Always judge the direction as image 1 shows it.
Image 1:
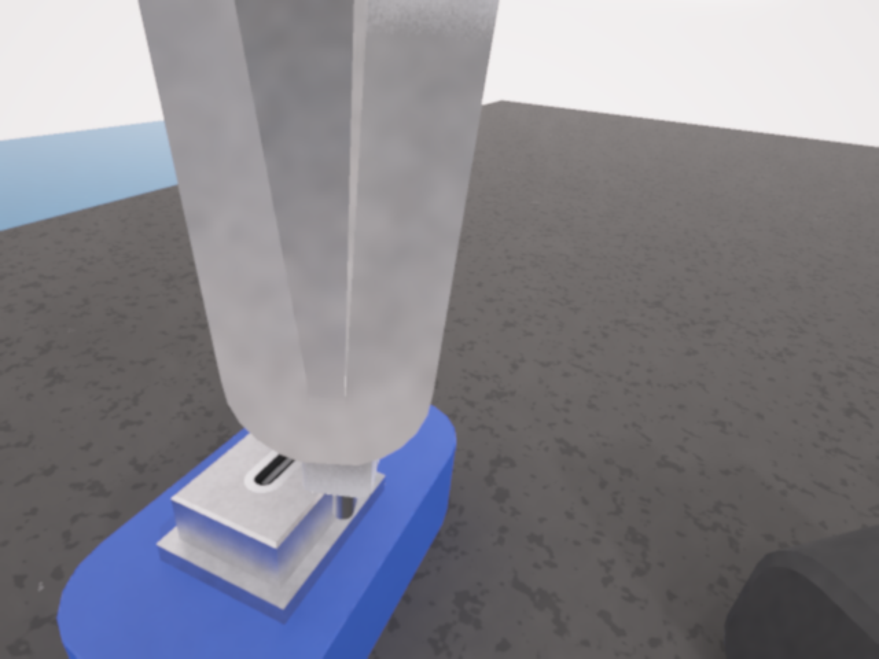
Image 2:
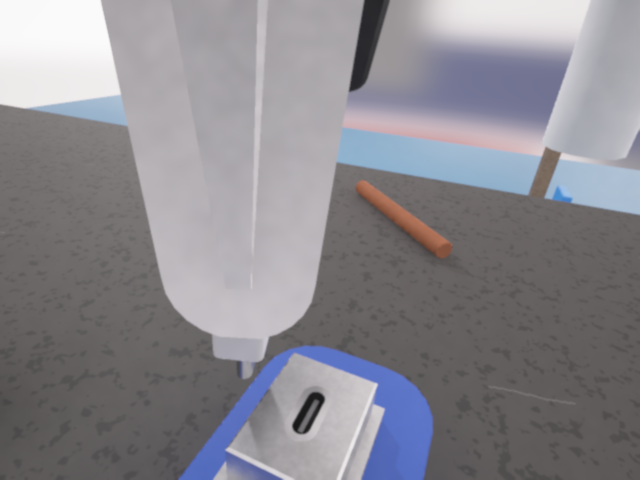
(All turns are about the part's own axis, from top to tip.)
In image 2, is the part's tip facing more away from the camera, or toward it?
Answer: away

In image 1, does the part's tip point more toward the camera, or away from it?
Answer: away

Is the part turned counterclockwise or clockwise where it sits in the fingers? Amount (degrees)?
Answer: 5° clockwise
